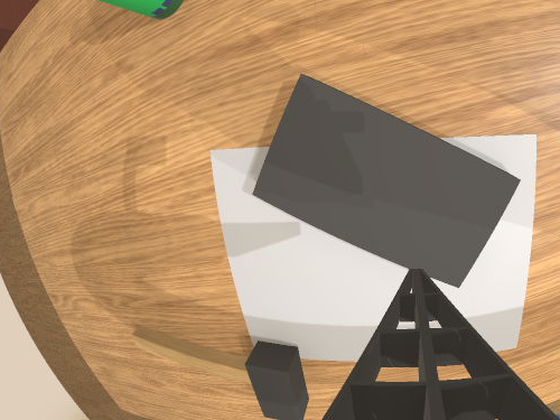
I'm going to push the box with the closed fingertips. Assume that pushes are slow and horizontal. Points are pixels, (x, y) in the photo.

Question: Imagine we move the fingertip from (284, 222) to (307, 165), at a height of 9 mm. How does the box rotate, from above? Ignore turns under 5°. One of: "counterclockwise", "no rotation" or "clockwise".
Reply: clockwise

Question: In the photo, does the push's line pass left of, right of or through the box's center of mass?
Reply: Left of it

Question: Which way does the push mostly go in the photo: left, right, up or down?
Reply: up
